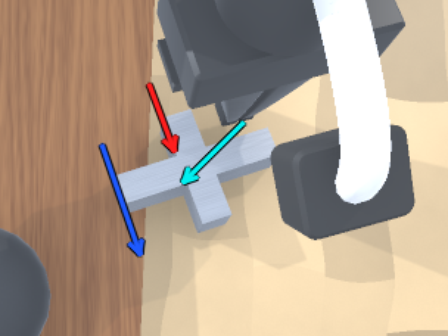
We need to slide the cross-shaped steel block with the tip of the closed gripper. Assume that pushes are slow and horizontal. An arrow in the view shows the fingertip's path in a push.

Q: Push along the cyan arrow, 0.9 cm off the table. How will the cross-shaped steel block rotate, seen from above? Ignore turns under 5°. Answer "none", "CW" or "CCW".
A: none
